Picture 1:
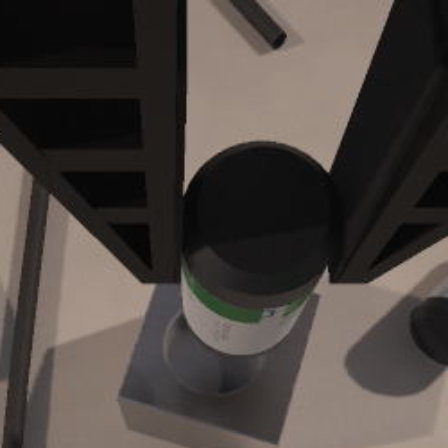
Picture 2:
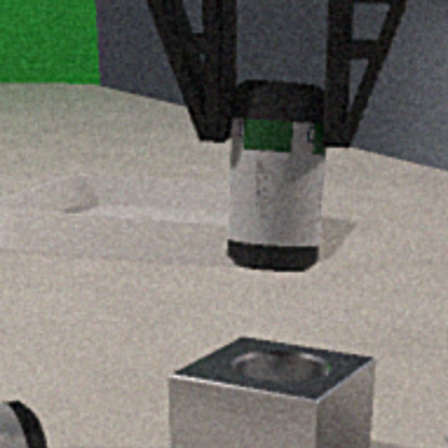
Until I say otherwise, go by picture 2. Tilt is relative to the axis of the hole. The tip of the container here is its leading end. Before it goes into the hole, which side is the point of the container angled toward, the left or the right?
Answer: It's angled toward the left.
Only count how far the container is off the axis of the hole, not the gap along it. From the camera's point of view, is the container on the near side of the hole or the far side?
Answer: The far side.
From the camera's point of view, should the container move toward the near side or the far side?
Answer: Toward the near side.
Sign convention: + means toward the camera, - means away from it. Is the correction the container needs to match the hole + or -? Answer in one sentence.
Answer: The correction is +.
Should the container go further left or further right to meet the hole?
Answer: right
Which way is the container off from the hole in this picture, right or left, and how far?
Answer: Left, 2.6 mm
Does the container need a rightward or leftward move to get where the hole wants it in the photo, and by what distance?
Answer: Rightward, 2.6 mm
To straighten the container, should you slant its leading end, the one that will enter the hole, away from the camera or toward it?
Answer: away
